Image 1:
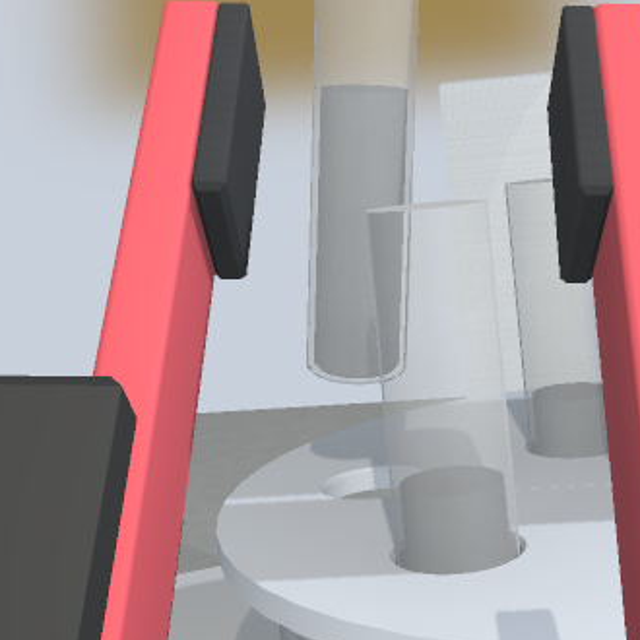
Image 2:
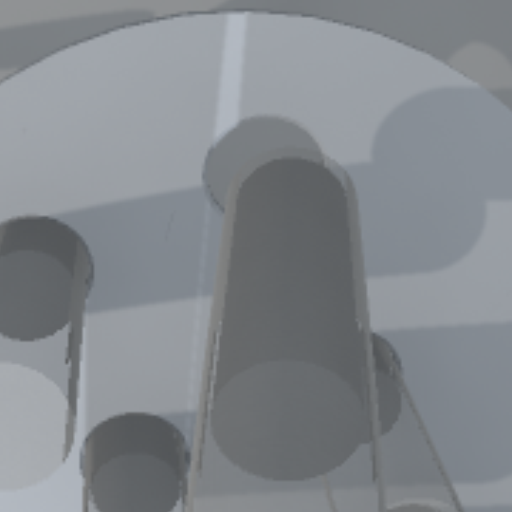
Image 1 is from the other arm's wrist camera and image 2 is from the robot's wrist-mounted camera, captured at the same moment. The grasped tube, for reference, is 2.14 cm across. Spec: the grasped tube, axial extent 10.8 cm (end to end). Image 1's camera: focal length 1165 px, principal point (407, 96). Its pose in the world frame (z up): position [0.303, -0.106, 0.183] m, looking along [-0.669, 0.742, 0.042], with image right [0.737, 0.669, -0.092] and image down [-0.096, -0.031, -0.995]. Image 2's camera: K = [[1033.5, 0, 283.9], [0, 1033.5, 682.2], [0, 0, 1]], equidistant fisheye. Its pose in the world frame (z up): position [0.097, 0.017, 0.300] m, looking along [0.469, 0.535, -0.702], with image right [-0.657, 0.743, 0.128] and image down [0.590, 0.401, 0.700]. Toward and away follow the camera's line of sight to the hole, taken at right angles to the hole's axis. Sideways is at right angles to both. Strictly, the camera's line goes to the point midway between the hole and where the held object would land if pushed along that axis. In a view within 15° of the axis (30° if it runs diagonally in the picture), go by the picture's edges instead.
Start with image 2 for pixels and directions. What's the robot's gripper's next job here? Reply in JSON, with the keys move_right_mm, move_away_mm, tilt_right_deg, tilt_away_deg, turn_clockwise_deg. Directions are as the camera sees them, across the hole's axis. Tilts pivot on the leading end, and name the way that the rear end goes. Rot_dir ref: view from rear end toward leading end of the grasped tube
{"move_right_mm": -2.1, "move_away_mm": 1.4, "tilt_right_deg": 10, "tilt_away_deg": -4, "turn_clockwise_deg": 0}
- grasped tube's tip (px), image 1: (356, 368)
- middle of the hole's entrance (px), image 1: (375, 481)
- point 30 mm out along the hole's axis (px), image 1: (362, 339)
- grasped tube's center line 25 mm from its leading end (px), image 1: (359, 254)
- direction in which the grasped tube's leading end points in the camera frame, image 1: [-0.03, 0.99, 0.10]
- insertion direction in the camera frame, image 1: [0.09, 0.99, -0.04]
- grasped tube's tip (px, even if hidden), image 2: (292, 203)
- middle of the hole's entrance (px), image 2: (267, 175)
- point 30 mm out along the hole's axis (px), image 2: (288, 227)
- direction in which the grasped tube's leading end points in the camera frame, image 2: [0.01, -0.79, 0.61]
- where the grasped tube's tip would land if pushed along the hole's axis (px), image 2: (274, 164)
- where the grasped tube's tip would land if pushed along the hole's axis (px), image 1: (366, 480)

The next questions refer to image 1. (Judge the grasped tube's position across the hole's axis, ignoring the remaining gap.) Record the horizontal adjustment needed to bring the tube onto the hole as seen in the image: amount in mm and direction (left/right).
2.0 mm right

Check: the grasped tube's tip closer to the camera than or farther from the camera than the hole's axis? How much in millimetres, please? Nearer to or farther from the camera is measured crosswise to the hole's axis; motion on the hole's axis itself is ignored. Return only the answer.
1.5 mm farther
